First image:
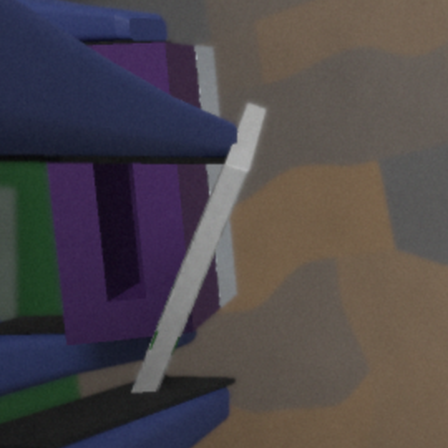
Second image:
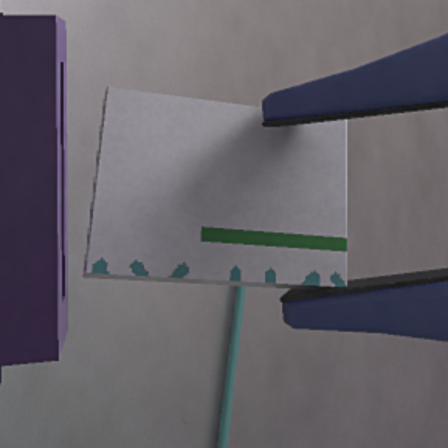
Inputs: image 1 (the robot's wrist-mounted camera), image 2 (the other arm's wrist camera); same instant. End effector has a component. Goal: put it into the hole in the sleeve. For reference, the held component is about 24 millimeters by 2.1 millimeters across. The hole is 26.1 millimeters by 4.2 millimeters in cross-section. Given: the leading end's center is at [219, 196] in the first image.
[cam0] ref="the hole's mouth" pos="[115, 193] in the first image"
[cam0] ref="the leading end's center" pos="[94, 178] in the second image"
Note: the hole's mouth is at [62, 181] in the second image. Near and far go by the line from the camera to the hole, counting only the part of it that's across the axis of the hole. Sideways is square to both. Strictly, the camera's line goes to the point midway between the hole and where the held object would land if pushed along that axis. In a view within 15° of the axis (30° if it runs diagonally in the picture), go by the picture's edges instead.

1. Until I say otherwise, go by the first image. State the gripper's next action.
Tilt the component's back end 10.8° toward the top of the picture and 3.7° away from the viewer, pivoting on its leading end. Roll it 25.8° anticlockwise, as seen from its back end. Move the component 4.7 mm toward the top of the picture and 11.0 mm away from the viewer. Then push it straight in.
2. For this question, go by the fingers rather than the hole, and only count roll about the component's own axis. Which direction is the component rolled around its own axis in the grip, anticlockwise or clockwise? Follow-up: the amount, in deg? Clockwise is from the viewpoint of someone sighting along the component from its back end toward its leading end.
clockwise, 19.1°
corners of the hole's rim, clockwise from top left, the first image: [84, 86], [124, 84], [146, 298], [107, 301]
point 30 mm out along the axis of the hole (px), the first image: [8, 228]
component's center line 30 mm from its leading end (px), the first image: [191, 276]
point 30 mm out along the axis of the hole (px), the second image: [335, 169]
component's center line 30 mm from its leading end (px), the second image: [331, 200]
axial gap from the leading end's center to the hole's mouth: 2.7 mm
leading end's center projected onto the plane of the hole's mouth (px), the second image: [70, 179]
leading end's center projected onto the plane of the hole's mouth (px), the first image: [225, 193]
